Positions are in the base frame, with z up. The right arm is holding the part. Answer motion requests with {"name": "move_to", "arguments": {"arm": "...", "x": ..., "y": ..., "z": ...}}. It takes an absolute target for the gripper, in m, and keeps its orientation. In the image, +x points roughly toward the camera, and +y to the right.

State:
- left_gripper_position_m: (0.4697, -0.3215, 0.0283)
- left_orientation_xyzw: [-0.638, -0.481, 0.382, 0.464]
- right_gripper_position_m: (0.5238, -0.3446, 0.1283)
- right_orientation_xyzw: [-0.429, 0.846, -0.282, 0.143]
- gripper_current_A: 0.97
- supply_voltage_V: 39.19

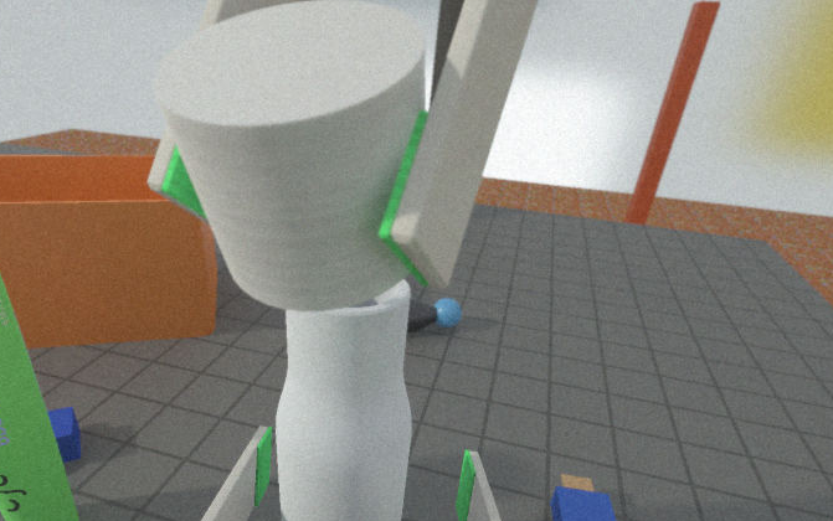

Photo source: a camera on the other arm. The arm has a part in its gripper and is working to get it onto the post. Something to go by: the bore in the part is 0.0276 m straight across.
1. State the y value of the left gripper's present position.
-0.3215
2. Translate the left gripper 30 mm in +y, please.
{"name": "move_to", "arguments": {"arm": "left", "x": 0.4697, "y": -0.2915, "z": 0.0283}}
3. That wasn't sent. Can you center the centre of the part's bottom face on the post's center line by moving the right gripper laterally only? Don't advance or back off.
{"name": "move_to", "arguments": {"arm": "right", "x": 0.5031, "y": -0.3378, "z": 0.1283}}
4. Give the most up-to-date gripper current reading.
0.97 A
